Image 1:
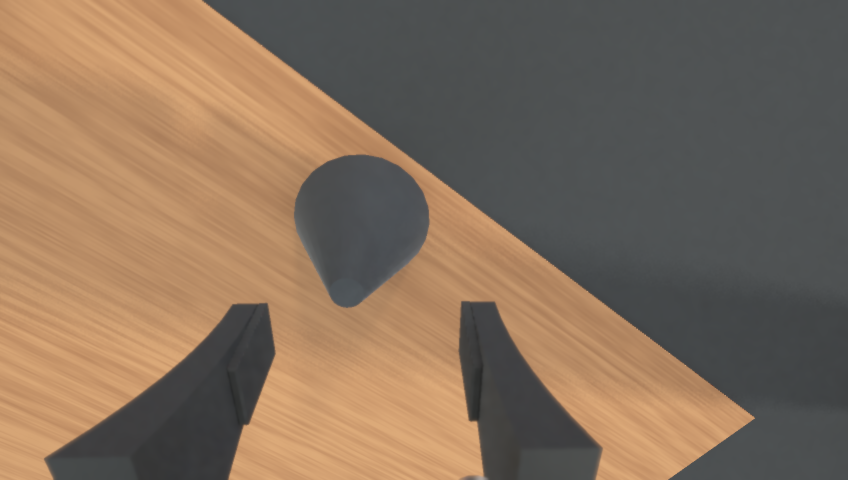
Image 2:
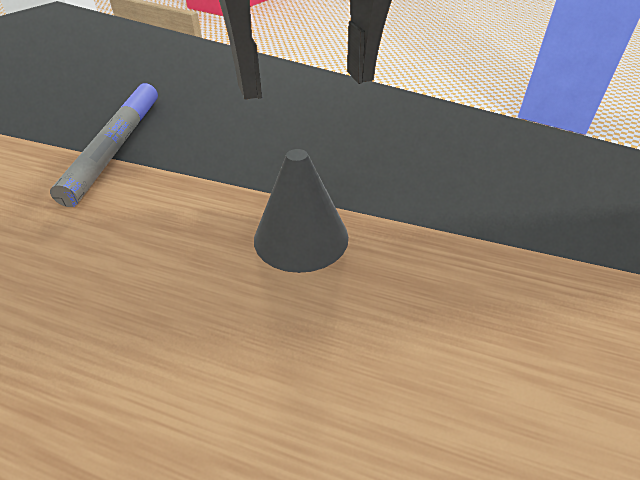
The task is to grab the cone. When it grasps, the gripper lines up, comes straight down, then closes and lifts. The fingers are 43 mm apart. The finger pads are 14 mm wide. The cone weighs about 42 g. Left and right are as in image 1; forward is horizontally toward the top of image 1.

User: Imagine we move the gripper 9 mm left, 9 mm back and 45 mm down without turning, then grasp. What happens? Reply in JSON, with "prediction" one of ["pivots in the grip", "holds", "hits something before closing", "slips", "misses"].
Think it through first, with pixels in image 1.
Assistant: Open fingertips: [283, 266] and [418, 265]
Their height above the table: 37 mm
Way in: clear.
The fingers overlap it by 16 mm from their tips.
Width at the pads: 22 mm
Once gripped, the pads press on it about 20° from head-on.
Weight: about 42 g
Center of mass: [358, 238], 0 mm horizontally from the middle of where it's gripped
The pads can hold that.
Answer: {"prediction": "holds"}

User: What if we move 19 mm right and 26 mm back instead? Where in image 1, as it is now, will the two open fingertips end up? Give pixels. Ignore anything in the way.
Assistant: [360, 410] and [529, 407]

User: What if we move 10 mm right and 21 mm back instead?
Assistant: [324, 397] and [496, 395]

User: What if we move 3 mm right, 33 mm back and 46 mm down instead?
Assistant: [326, 326] and [451, 325]

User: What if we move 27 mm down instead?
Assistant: [296, 269] and [450, 268]
